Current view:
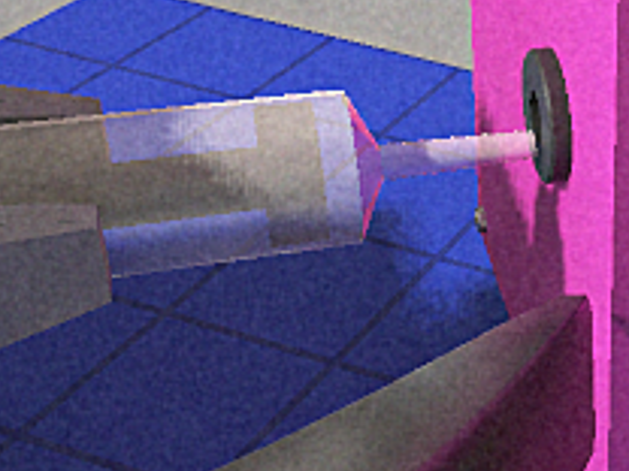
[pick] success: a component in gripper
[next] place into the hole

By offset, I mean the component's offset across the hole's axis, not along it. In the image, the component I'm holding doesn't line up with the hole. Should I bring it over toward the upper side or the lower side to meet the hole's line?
upper

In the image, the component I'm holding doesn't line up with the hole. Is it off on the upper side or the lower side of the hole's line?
lower
